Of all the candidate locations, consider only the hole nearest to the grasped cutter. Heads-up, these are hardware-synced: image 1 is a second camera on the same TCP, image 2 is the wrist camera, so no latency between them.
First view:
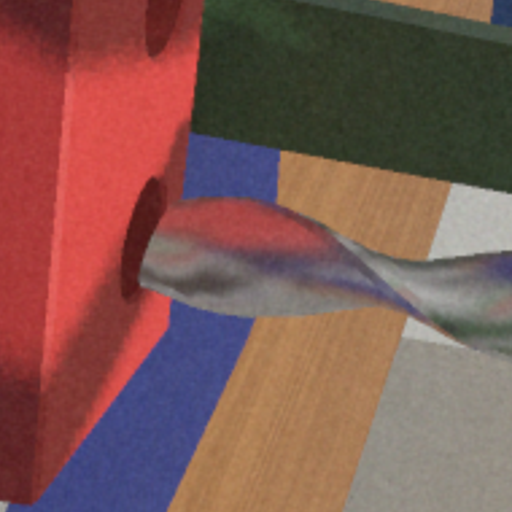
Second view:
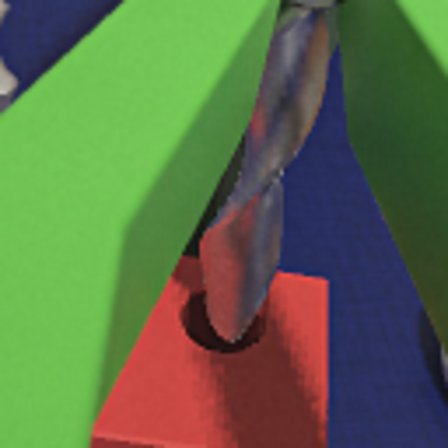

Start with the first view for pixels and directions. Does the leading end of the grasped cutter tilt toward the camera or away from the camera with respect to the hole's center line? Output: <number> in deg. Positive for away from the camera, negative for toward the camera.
0
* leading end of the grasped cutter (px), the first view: [159, 241]
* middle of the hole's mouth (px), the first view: [144, 238]
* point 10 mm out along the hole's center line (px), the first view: [260, 259]
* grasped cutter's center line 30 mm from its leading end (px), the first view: [498, 302]
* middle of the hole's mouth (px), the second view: [222, 318]
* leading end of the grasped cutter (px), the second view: [224, 311]
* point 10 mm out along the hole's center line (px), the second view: [237, 260]
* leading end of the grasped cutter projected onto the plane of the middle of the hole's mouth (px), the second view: [222, 319]
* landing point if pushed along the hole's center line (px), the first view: [143, 238]
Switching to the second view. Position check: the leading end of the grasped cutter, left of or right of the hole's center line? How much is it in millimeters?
0.0 mm
